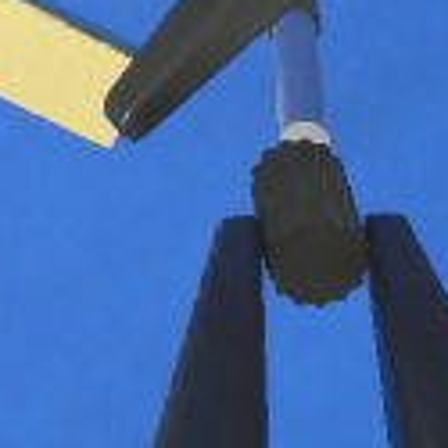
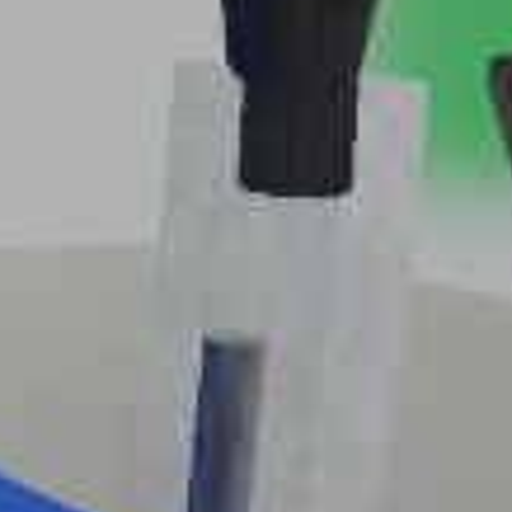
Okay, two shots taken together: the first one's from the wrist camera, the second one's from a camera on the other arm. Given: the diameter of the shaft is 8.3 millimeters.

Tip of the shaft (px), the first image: x=304, y=142
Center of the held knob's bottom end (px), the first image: x=297, y=179
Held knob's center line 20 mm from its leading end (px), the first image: x=316, y=253
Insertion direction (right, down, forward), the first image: [-0.01, -0.47, 0.88]
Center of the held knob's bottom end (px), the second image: x=295, y=187
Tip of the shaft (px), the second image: x=235, y=337
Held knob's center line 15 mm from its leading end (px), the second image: x=301, y=69
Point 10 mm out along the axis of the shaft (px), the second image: x=243, y=261
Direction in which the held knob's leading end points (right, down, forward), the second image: [-0.04, 1.00, 0.03]
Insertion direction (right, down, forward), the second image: [-0.09, 1.00, -0.05]
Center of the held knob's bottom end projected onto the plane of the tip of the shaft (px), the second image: x=279, y=342
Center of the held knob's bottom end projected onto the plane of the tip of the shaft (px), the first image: x=292, y=115
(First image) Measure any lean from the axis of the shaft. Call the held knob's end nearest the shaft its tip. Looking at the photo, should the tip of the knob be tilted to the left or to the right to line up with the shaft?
To the right.
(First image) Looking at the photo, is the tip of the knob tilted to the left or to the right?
To the left.
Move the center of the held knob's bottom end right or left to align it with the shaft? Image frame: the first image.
Right
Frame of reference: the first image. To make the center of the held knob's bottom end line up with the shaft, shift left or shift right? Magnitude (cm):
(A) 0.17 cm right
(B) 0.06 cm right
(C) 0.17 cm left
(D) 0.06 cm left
A
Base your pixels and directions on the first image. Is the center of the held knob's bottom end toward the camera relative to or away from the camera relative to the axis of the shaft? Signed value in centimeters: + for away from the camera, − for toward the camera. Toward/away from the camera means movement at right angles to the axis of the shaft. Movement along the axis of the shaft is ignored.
-0.54
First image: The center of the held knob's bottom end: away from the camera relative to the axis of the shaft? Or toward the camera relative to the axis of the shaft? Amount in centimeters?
Toward, 0.54 cm
